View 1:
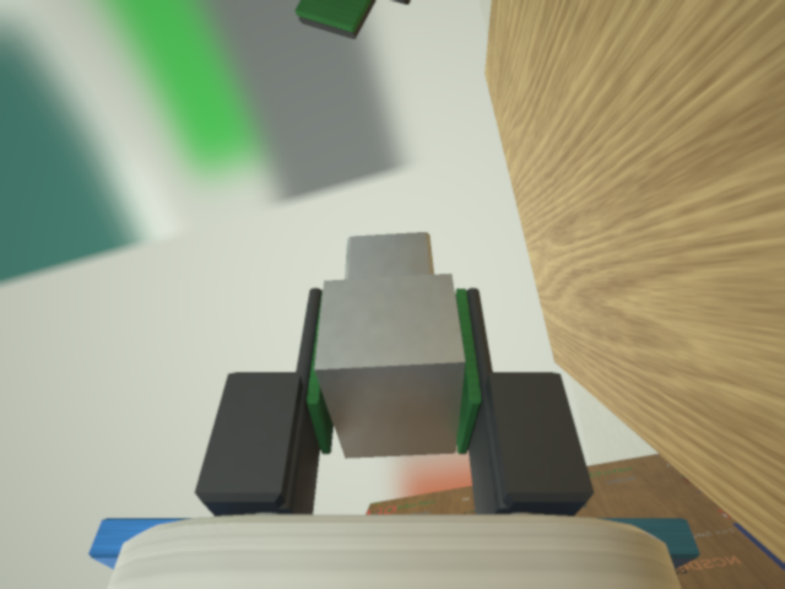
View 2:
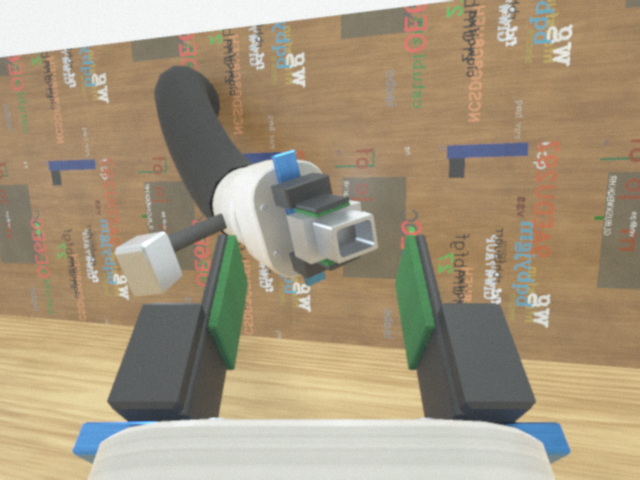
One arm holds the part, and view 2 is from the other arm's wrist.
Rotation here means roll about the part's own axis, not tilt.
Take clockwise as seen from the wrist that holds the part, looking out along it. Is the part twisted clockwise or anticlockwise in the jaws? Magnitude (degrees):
3 degrees anticlockwise
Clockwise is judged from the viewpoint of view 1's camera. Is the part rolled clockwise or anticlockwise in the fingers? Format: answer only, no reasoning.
Anticlockwise
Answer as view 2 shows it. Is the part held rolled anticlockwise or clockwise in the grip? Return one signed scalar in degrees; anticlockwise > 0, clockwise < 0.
-3
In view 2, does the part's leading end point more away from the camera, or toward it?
Toward
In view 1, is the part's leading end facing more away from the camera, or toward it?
Away
